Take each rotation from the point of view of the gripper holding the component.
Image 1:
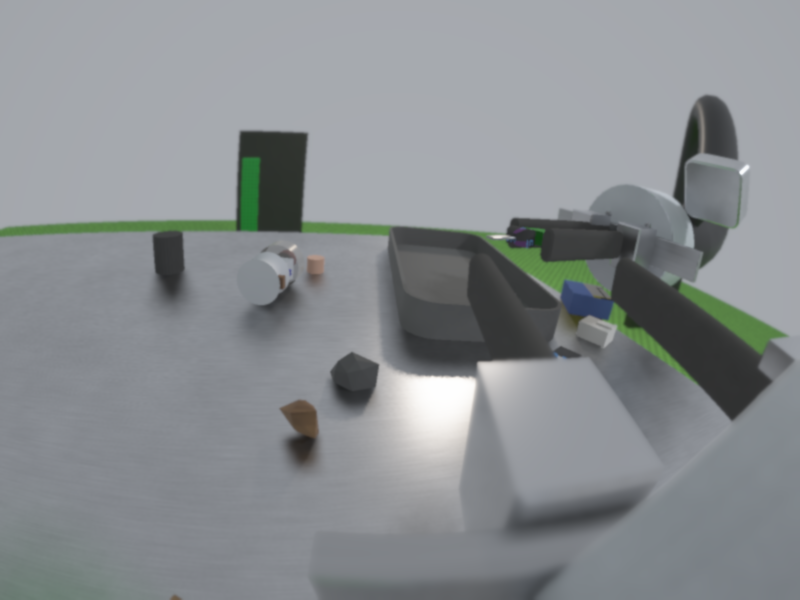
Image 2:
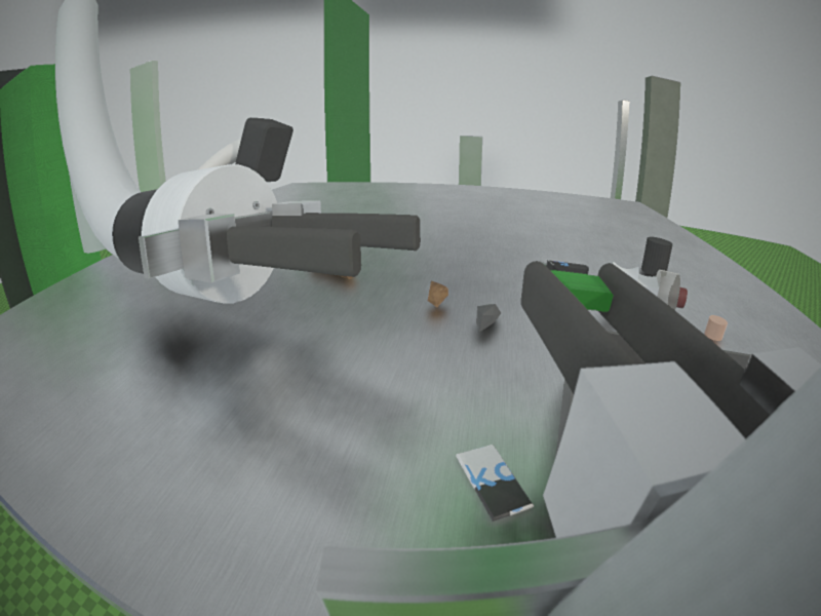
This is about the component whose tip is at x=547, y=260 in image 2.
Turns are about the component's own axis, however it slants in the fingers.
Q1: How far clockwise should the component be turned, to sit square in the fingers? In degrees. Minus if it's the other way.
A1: -5
